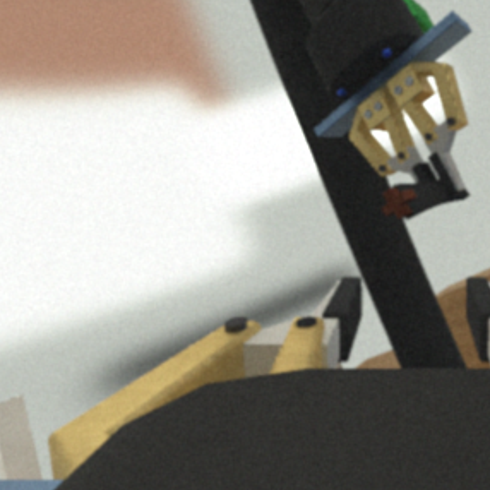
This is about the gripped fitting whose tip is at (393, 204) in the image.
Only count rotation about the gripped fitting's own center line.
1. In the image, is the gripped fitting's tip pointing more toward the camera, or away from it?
Toward
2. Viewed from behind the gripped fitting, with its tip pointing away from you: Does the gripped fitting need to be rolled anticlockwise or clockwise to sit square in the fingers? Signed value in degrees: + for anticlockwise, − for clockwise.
6.8
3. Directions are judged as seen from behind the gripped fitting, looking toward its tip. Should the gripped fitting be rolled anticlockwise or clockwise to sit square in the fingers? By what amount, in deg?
Anticlockwise, 6.8°
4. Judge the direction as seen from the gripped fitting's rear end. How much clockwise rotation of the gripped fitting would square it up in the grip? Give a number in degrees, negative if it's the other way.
-6.8
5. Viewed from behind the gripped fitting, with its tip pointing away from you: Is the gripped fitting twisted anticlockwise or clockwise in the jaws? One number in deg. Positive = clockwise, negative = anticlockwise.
6.8
